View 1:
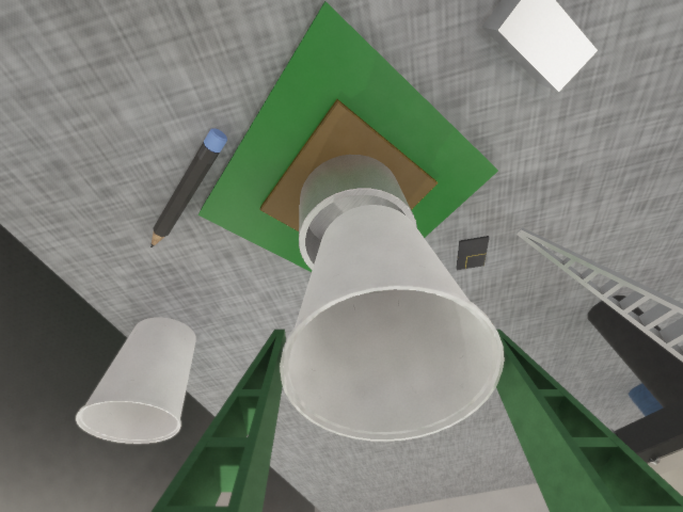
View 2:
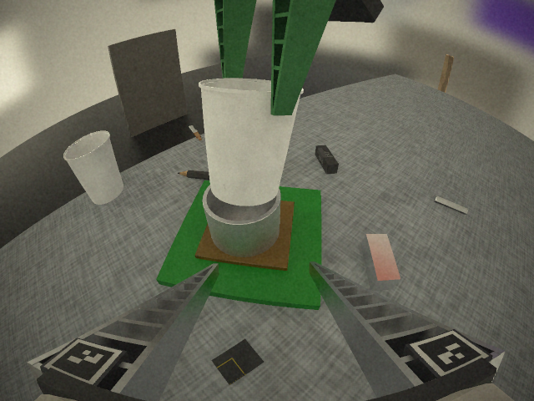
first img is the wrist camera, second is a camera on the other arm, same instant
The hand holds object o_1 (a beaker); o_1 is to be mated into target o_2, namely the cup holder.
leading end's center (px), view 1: (370, 252)
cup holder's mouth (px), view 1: (358, 242)
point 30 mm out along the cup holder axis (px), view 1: (366, 278)
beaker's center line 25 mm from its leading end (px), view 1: (374, 278)
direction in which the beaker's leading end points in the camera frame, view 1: [0.00, -0.50, 0.87]
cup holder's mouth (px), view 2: (241, 194)
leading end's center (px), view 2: (244, 186)
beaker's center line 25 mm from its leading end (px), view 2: (246, 158)
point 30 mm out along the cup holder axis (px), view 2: (238, 165)
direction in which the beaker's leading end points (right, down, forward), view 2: [-0.09, 0.83, 0.55]
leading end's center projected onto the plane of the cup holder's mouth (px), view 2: (245, 197)
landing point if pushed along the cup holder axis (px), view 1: (367, 239)

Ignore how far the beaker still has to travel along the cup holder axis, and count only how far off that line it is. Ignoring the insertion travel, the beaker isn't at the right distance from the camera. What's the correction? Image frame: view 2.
Move it farther from the camera.

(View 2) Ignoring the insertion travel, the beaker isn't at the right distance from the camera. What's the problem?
It's too close to the camera.

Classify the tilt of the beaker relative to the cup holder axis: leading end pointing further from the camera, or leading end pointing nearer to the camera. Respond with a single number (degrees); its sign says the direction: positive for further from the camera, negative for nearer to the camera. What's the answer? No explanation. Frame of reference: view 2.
-8.3

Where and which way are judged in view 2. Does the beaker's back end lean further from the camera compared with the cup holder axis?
yes

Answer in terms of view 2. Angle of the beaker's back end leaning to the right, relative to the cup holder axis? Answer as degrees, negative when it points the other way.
7.0

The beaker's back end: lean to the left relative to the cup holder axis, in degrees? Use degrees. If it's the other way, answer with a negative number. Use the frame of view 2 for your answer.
-7.0
